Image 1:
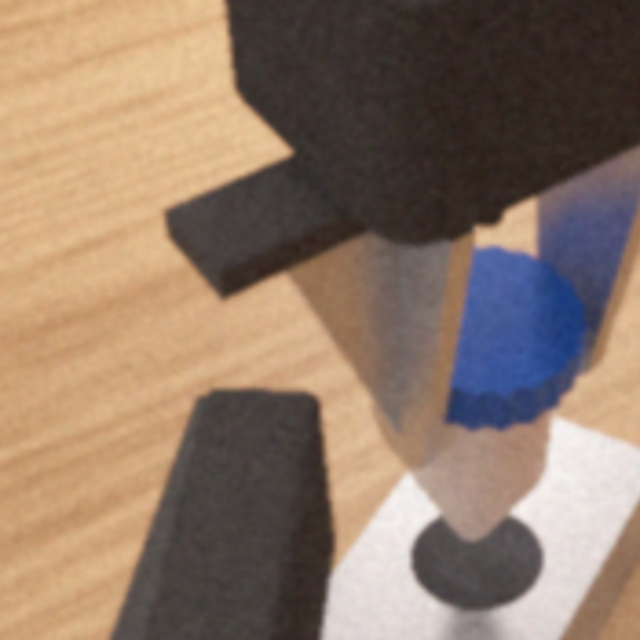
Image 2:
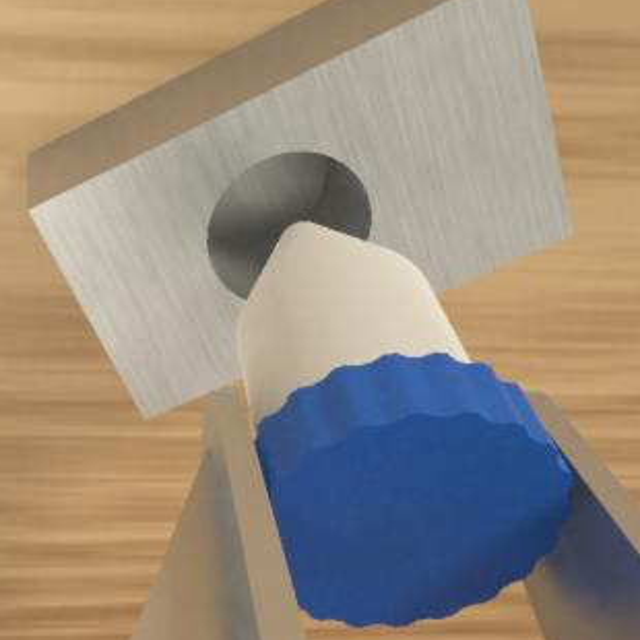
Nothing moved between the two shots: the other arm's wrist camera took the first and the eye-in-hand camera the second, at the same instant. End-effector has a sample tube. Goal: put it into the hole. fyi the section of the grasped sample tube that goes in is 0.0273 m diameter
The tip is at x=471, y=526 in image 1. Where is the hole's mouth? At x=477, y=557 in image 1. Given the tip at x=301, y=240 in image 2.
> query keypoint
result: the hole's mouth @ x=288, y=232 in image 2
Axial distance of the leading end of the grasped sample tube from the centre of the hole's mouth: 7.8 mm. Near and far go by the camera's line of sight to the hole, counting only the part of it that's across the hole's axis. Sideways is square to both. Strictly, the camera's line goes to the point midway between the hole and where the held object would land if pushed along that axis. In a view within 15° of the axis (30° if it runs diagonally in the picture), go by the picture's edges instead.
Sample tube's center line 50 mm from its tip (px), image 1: x=482, y=364
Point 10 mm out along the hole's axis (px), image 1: x=477, y=524
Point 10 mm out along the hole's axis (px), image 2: x=303, y=257
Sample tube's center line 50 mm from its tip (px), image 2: x=378, y=452
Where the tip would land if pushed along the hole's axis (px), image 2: x=289, y=222
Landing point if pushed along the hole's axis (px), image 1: x=471, y=551
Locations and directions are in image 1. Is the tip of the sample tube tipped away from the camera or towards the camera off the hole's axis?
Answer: Away
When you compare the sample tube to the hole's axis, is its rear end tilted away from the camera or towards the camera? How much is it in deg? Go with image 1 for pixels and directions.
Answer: Towards, 7°
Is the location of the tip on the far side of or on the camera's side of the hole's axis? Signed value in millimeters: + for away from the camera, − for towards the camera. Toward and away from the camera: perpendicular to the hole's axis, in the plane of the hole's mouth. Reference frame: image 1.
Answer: 1.4
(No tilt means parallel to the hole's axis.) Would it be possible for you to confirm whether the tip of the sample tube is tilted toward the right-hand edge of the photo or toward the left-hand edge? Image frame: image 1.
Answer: It is tilted toward the left-hand edge.
